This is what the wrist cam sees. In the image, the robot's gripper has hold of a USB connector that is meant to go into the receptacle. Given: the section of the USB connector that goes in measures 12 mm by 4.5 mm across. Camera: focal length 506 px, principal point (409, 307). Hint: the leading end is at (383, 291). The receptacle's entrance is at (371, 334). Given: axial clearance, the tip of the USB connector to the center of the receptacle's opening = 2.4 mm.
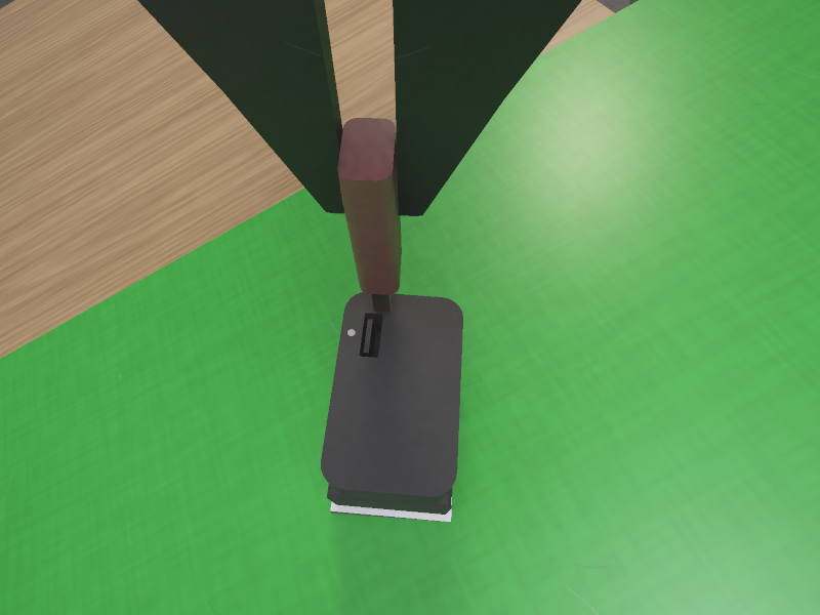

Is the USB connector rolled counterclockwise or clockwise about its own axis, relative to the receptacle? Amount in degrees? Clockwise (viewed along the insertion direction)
3° counterclockwise

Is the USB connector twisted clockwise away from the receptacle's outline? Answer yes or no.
No

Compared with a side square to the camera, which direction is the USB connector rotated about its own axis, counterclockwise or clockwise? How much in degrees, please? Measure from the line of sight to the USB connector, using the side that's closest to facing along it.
9° clockwise

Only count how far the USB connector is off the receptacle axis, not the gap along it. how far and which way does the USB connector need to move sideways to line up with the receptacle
5 mm left

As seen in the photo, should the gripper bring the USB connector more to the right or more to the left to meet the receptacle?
It should bring it more to the left.

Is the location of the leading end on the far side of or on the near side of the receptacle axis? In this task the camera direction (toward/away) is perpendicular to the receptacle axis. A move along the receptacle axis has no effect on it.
Far side

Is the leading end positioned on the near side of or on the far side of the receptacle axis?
Far side

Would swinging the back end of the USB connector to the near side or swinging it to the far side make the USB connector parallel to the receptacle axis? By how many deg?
1° to the near side

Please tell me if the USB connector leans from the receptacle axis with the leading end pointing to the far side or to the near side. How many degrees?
1° to the near side

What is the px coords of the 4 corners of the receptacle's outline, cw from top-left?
(365, 312), (383, 314), (378, 357), (359, 356)

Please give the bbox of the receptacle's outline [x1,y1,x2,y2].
[359, 312, 383, 357]

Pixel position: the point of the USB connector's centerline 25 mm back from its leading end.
(377, 238)

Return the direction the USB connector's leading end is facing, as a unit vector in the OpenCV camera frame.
[0.01, 0.45, 0.90]

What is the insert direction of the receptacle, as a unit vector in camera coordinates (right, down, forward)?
[-0.01, 0.44, 0.90]

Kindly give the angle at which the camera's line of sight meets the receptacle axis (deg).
23

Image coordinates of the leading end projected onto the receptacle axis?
(370, 331)

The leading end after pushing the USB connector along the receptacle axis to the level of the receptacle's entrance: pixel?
(384, 296)
